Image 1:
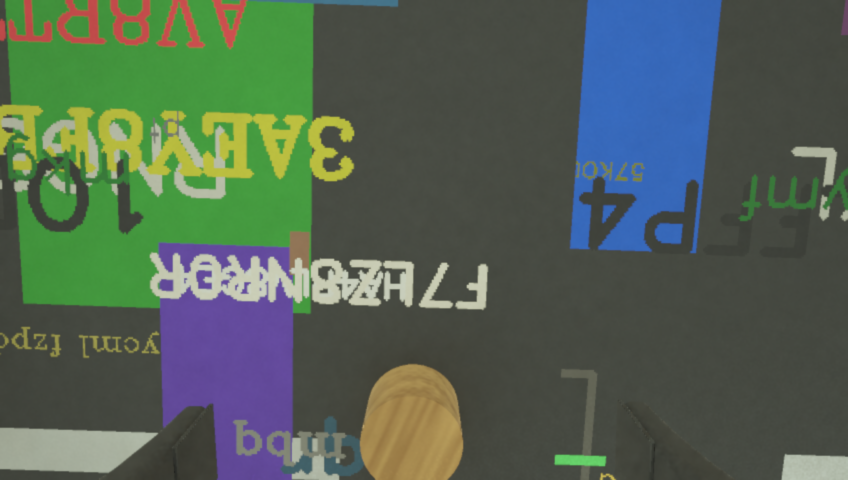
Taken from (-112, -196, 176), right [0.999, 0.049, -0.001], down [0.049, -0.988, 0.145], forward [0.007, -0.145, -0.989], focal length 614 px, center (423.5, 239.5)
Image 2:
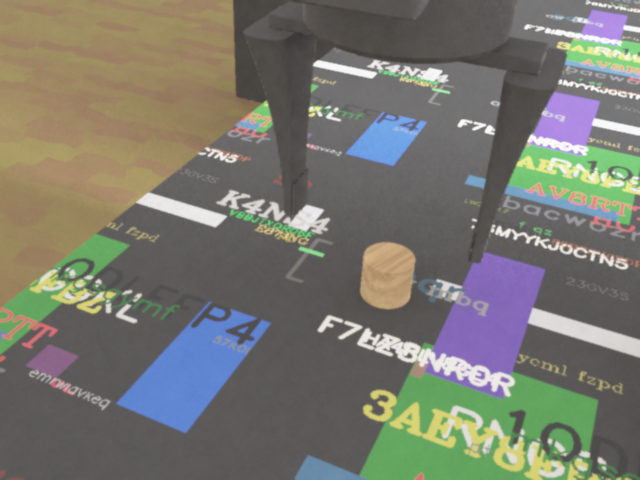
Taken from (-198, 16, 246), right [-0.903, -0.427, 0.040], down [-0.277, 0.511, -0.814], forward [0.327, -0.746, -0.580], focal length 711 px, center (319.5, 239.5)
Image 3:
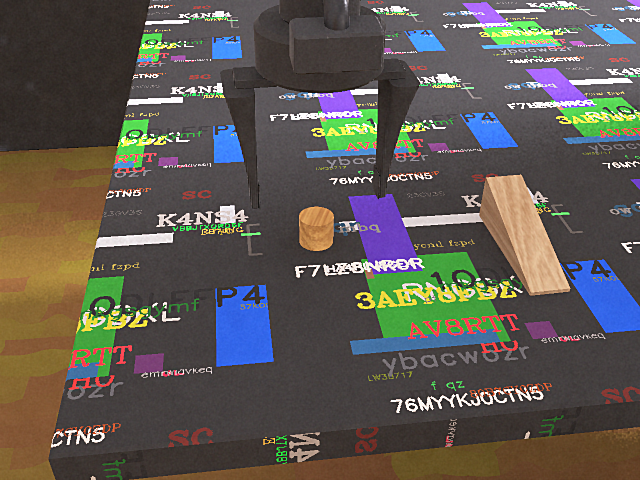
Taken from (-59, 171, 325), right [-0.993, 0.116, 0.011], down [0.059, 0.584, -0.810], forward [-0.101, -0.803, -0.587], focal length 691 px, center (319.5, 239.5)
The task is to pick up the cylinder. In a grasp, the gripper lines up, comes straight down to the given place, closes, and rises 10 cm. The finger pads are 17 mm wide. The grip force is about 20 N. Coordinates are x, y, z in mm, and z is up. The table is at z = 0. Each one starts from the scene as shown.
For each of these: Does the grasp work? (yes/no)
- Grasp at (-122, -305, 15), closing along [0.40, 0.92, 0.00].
no
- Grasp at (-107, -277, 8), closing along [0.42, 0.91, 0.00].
yes
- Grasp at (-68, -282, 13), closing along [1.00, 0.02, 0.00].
no
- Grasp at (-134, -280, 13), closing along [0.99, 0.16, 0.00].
yes
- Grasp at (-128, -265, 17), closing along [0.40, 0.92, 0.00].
no
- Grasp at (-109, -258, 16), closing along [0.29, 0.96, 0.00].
yes
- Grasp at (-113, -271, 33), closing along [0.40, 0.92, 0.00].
no
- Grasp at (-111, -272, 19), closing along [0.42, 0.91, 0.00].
yes
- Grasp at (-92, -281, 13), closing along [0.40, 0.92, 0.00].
no
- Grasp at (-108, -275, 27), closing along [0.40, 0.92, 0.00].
no
